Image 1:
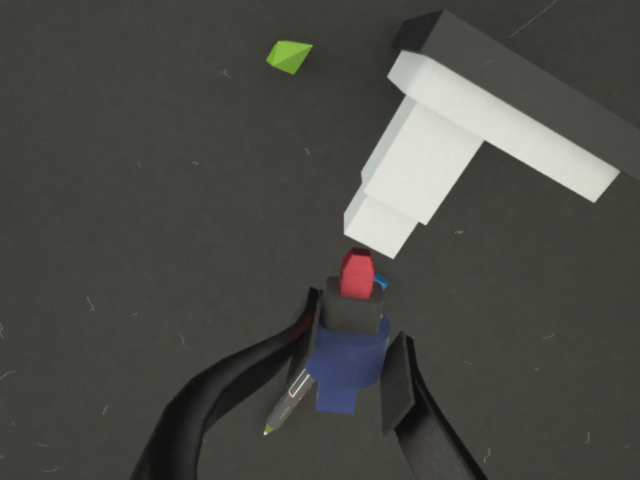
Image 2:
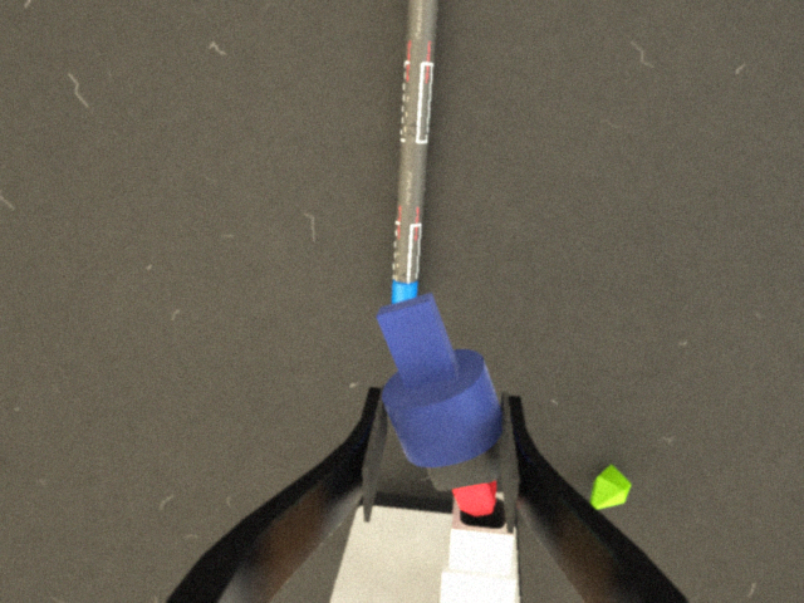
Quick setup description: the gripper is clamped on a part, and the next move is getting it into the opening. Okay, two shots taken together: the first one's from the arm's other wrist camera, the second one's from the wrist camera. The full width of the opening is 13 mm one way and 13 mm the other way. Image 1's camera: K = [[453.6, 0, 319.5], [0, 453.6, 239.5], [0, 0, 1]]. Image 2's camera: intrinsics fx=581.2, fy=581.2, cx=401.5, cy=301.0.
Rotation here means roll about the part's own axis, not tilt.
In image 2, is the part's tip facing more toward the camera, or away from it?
Away
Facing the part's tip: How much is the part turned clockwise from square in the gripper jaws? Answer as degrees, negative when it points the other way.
-5
